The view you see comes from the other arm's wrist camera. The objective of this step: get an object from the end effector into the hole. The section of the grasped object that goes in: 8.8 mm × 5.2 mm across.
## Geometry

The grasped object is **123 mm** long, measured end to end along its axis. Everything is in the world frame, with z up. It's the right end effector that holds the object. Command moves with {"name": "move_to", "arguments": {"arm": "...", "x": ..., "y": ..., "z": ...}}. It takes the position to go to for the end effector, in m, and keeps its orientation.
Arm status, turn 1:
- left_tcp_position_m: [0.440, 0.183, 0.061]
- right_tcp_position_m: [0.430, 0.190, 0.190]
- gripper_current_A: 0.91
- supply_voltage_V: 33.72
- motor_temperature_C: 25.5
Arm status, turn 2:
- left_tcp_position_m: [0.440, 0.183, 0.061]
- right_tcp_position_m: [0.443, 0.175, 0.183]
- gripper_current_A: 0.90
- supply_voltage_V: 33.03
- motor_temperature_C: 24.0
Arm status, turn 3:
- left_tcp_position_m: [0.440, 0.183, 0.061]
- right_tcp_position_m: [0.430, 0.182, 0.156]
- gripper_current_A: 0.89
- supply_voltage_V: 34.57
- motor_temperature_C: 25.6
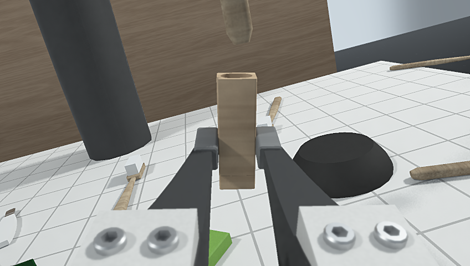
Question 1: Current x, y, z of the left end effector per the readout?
[0.440, 0.183, 0.061]
